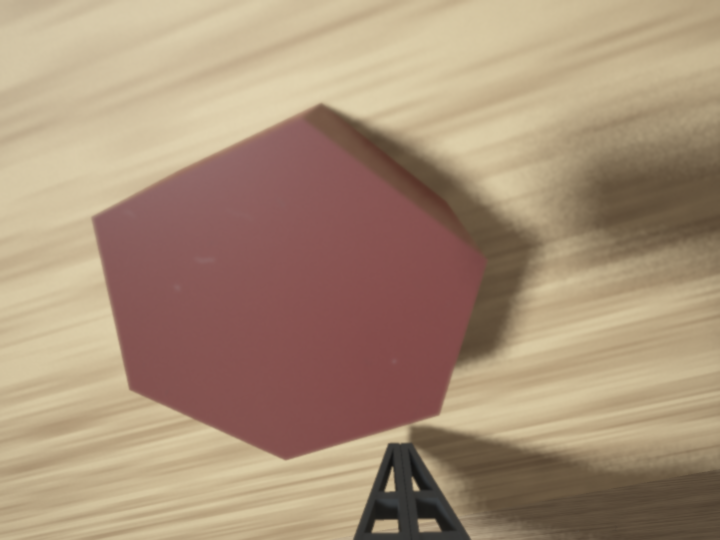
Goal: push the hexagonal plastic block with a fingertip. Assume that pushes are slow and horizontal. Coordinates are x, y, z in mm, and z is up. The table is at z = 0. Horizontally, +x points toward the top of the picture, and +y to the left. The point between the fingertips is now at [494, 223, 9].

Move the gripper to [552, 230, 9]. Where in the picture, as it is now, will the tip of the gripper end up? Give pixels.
[379, 286]

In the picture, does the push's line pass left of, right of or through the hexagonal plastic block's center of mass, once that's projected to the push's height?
Right of it

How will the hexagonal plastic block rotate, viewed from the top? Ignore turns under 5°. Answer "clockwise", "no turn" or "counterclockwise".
counterclockwise
